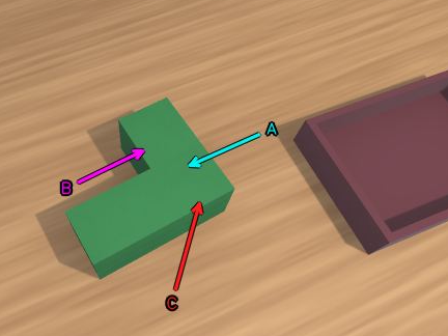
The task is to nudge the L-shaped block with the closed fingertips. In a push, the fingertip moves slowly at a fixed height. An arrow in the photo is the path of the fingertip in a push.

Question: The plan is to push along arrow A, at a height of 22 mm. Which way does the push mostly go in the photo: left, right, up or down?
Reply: left

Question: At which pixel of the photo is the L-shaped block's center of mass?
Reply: [153, 190]

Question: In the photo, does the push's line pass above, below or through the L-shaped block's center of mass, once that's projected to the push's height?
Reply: Through it

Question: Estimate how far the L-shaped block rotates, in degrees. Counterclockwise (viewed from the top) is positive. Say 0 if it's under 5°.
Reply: 0
